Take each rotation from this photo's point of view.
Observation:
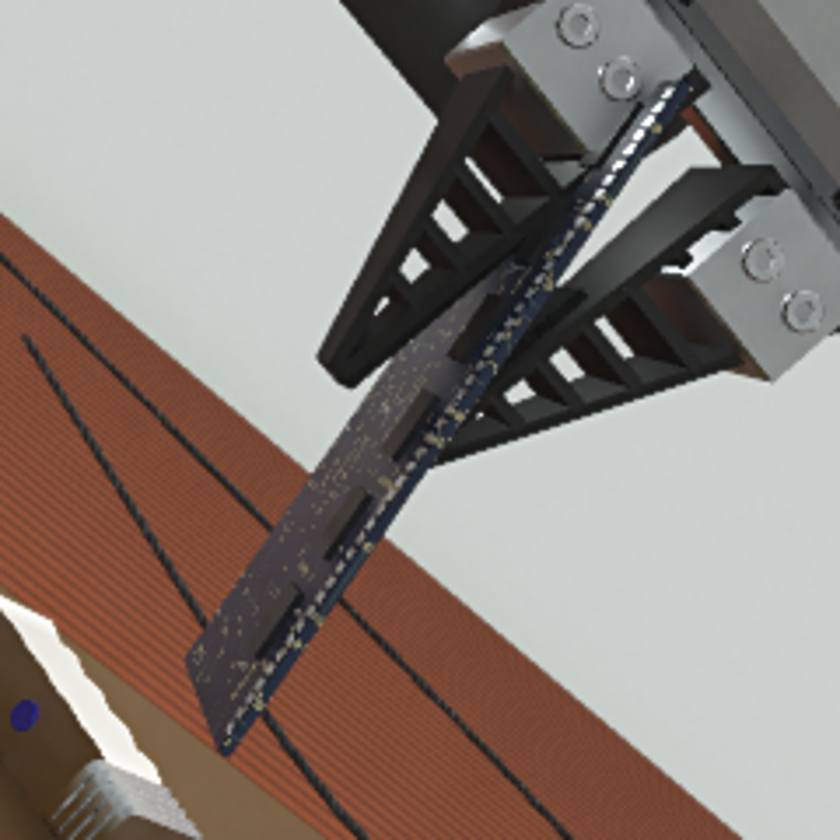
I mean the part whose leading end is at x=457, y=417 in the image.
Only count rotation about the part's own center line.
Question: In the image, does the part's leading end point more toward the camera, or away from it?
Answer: toward

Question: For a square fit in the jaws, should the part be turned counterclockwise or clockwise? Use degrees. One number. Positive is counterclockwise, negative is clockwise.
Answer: -15
